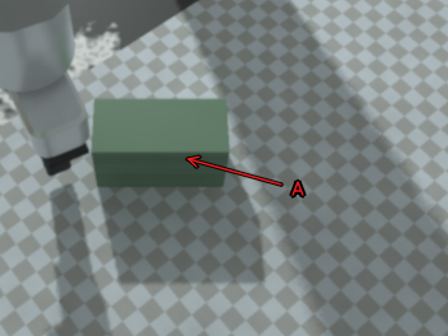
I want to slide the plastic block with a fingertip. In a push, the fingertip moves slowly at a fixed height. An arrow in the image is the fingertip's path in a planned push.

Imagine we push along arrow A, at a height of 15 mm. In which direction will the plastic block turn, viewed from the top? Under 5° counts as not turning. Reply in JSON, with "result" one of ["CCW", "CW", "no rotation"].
{"result": "no rotation"}
